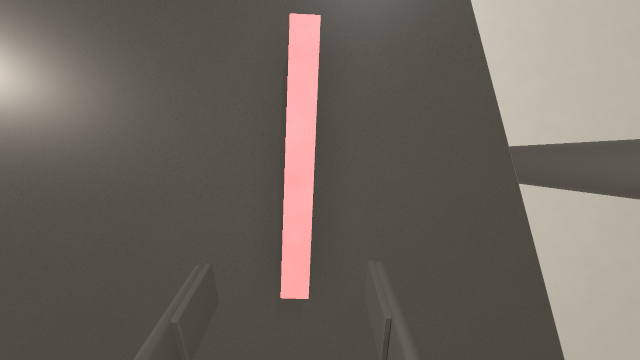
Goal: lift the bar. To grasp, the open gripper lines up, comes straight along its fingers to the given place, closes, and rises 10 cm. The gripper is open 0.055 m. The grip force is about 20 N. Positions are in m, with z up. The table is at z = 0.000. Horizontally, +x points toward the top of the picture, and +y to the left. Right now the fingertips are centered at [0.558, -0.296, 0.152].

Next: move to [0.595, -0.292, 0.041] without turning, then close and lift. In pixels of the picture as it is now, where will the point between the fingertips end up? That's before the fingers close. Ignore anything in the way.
[300, 167]

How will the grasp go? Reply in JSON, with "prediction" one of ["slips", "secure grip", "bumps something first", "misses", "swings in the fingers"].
{"prediction": "misses"}

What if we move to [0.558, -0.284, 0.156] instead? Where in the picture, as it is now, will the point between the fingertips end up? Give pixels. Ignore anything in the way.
[256, 285]

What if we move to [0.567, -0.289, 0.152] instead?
[273, 257]
